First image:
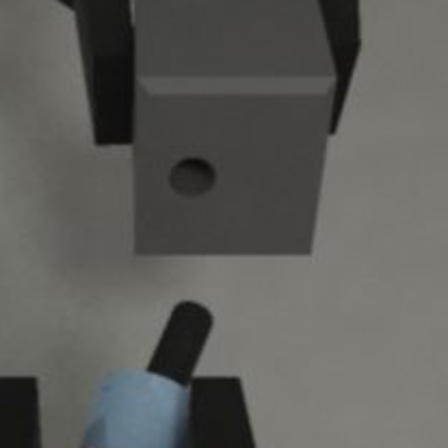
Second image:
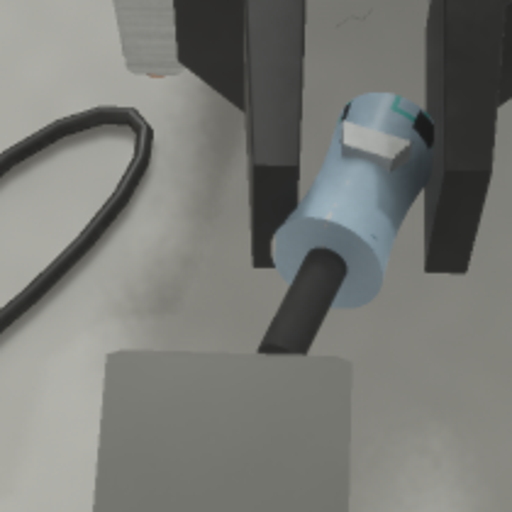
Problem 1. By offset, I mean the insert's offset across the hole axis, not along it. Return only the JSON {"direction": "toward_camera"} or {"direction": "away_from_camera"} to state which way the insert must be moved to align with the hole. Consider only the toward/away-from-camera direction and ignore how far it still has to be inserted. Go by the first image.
{"direction": "toward_camera"}
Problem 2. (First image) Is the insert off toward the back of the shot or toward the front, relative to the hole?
Toward the back
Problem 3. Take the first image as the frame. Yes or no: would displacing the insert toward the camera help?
Yes
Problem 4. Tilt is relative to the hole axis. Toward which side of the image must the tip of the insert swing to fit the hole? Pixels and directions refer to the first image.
Left
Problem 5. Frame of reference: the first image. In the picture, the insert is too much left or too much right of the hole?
Too much left
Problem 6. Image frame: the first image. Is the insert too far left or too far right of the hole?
left
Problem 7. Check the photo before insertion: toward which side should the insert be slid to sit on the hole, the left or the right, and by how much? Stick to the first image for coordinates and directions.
The right, 1.1 mm
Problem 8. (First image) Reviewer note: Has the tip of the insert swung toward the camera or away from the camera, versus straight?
The tip has swung 7.0° toward the camera.
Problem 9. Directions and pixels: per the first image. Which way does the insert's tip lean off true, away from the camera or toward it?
Toward
